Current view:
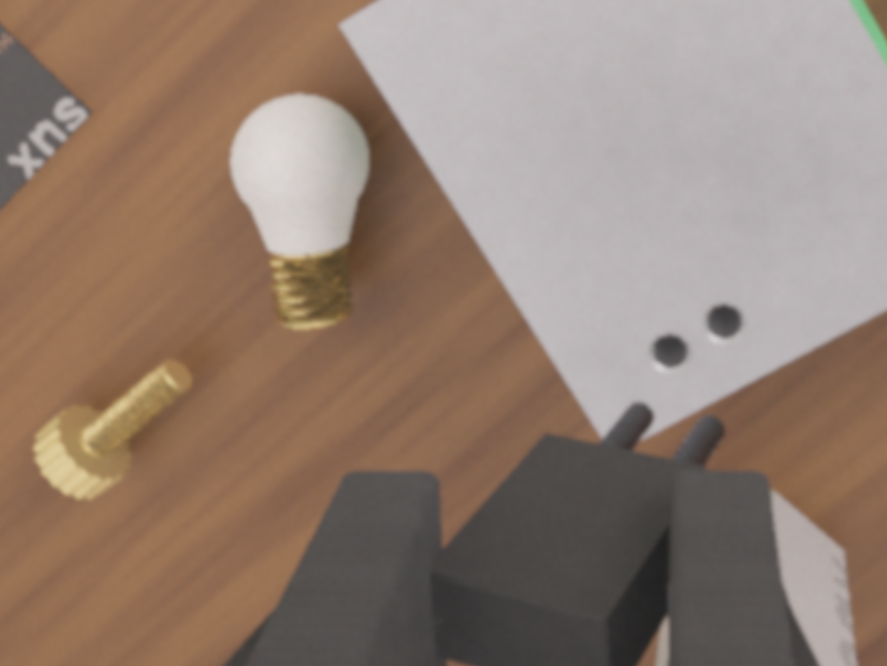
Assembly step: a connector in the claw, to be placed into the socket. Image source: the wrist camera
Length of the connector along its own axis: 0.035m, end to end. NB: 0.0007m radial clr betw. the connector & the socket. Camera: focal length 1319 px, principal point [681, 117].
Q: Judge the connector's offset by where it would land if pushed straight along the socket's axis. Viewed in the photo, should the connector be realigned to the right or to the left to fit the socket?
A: Right
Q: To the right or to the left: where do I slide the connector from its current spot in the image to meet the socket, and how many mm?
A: To the right, 0.9 mm
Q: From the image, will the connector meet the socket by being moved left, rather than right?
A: No
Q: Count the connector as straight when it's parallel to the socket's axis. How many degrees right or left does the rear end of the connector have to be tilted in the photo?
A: 17° right.
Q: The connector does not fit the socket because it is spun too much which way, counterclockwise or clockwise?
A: clockwise
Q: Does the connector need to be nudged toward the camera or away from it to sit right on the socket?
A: Away from it
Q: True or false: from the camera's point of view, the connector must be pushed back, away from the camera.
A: True
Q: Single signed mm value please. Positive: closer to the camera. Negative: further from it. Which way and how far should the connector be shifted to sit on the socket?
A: -1.1
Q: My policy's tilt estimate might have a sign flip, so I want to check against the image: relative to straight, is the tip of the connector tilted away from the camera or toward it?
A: The tip is tilted toward the camera.
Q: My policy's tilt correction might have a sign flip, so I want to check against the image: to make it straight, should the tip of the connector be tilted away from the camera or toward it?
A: The tip should be tilted away from the camera.
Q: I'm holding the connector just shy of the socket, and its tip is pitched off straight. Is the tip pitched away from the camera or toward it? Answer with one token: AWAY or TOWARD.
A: TOWARD
